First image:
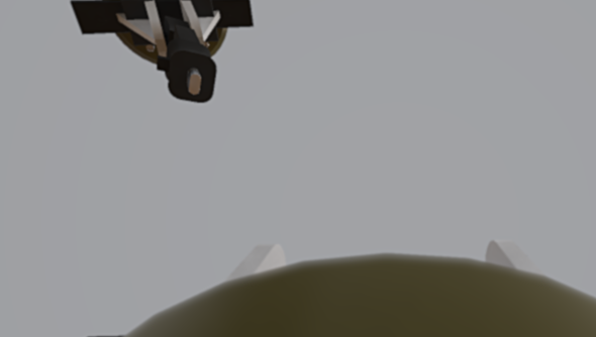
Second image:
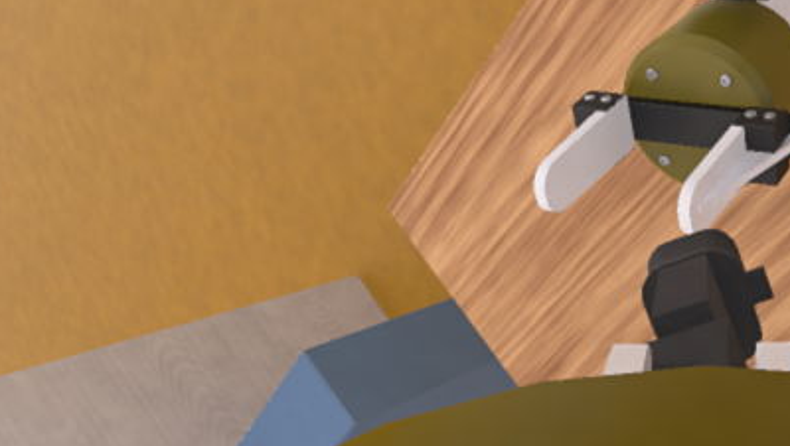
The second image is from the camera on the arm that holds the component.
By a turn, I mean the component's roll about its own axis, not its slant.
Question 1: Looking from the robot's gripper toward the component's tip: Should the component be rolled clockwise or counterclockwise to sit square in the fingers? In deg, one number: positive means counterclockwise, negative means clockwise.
-18
